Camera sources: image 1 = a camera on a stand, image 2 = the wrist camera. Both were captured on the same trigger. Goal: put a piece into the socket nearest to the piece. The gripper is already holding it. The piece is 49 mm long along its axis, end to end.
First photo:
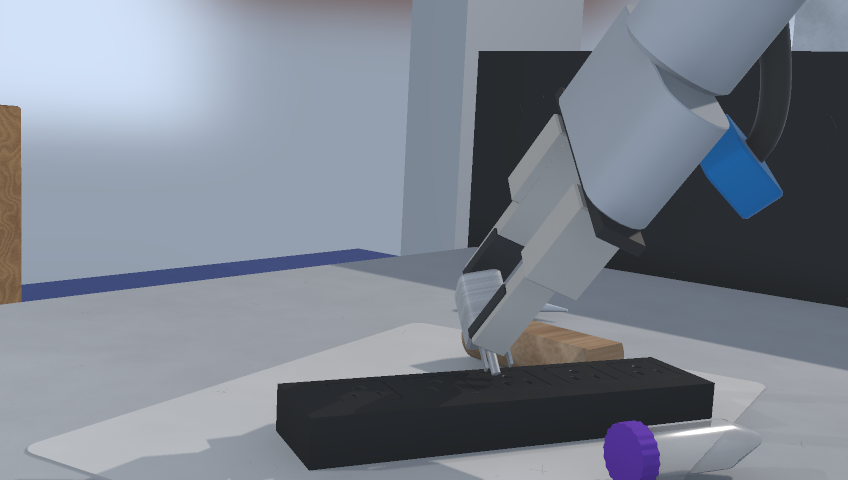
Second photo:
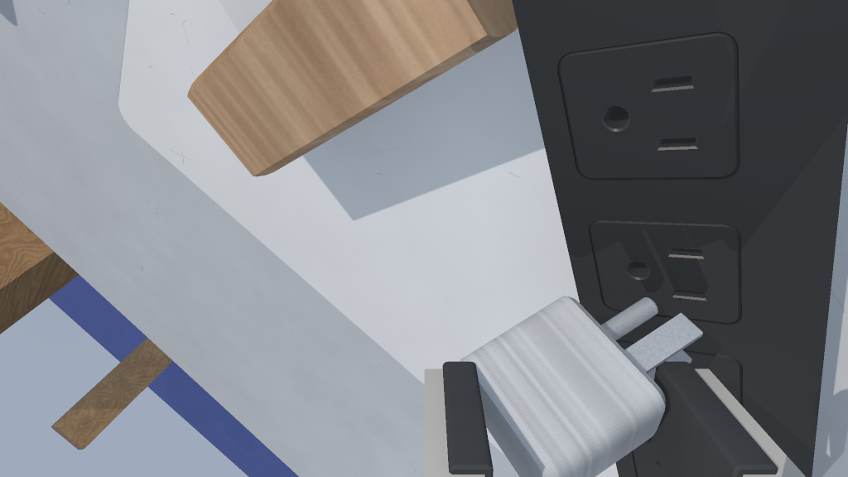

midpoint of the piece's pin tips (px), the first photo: [497, 370]
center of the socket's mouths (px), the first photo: [513, 379]
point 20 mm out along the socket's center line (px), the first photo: [515, 341]
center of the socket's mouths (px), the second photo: [663, 272]
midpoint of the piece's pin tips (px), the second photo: [670, 321]
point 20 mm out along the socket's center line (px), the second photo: [644, 333]
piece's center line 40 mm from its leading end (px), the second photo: [532, 413]
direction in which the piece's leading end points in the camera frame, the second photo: [0.86, -0.48, 0.19]
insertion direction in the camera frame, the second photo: [0.47, -0.61, 0.64]
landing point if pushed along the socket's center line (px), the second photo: [674, 305]
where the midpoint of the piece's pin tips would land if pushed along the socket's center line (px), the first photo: [497, 382]
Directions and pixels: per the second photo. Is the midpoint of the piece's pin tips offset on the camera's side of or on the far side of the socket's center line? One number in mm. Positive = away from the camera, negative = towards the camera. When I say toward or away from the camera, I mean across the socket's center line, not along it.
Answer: +9.4
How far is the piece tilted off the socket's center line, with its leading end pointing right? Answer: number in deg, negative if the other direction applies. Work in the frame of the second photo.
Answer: +33
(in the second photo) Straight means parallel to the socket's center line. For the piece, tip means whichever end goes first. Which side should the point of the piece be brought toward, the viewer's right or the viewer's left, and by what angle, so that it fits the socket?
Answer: The viewer's left, 33°
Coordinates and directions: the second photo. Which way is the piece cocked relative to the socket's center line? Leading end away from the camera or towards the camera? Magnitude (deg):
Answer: towards, 11 degrees
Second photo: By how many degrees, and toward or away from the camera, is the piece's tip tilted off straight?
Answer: 11 degrees, toward the camera.
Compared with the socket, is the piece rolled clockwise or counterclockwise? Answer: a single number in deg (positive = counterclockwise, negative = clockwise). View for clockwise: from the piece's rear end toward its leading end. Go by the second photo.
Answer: -18
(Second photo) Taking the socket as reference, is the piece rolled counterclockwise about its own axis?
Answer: no
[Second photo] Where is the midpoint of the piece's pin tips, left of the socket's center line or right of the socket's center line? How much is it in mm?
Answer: right, 4.3 mm
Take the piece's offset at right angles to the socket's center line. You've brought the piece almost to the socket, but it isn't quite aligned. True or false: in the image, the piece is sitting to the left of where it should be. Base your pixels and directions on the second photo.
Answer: False
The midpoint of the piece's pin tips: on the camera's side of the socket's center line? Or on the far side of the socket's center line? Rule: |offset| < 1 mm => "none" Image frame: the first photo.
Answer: camera's side
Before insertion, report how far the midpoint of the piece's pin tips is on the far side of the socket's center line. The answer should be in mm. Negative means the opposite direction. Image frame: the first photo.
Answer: -6.6
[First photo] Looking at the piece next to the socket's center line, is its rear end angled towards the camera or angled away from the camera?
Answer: away
